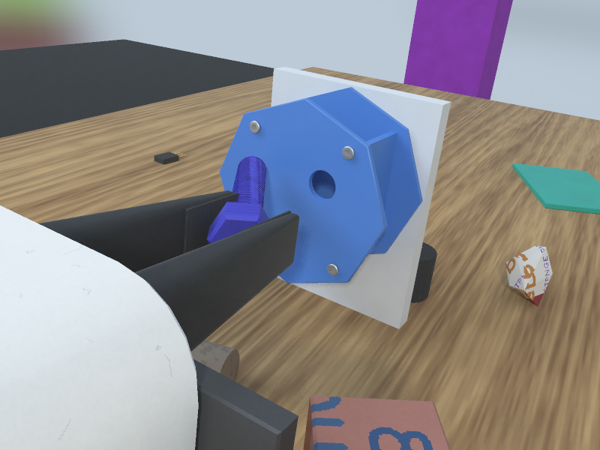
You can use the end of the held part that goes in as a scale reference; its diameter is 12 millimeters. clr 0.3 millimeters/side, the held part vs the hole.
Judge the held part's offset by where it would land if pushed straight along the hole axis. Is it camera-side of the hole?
No.
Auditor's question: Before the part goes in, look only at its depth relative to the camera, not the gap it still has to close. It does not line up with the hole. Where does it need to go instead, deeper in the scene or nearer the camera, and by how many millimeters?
Nearer the camera, 22.0 mm
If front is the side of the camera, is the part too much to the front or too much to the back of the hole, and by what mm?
Too much to the back, 22.0 mm.
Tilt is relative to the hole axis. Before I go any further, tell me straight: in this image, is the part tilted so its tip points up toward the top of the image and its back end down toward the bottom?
Yes
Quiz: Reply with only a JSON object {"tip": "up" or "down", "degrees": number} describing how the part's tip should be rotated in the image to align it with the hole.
{"tip": "down", "degrees": 21}
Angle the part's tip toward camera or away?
toward
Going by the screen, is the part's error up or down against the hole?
The error is up on the screen.
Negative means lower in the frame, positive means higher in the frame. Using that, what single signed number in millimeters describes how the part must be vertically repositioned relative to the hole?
-17.0 mm
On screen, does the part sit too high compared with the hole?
Yes
